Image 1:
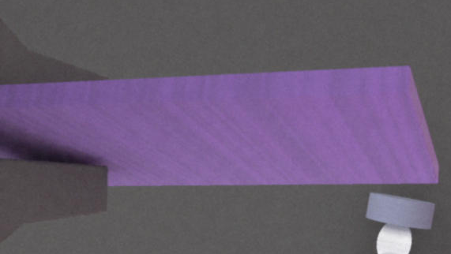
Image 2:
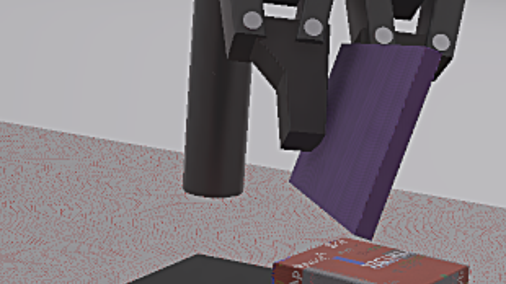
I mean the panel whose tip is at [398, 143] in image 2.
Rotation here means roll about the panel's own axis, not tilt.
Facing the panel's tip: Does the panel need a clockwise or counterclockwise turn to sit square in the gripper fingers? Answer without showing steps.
counterclockwise
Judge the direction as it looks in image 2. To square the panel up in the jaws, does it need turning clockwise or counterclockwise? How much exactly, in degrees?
counterclockwise, 15 degrees
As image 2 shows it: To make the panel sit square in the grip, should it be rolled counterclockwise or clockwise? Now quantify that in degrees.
counterclockwise, 15 degrees
